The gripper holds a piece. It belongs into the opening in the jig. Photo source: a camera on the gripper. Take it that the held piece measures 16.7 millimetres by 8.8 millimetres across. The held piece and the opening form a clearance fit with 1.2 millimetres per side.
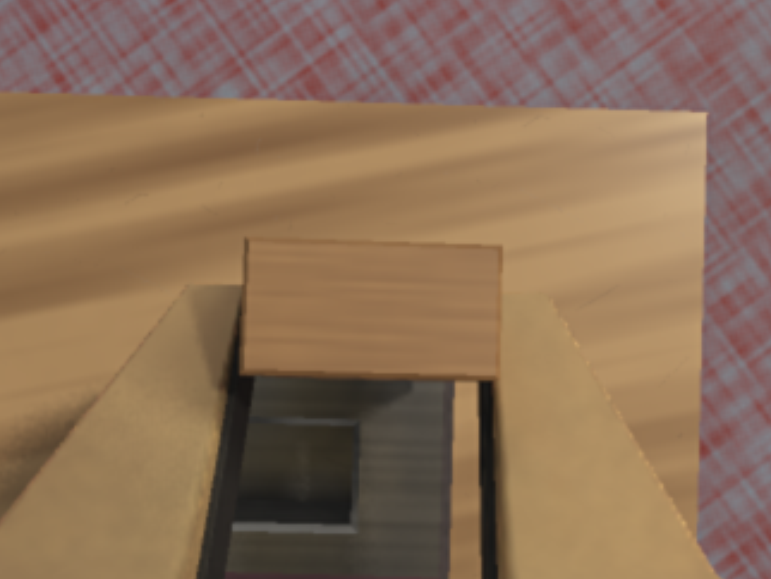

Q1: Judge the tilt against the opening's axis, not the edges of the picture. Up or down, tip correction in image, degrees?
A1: Up 4.1°
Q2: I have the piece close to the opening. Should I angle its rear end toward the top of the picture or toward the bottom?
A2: Bottom
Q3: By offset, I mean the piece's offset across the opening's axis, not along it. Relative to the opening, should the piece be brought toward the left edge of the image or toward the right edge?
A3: It should be brought toward the left edge.
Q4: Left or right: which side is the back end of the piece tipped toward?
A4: Right
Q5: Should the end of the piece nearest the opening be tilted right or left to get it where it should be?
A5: right
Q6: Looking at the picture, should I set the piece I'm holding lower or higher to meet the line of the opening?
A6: lower
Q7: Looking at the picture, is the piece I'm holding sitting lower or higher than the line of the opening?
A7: higher
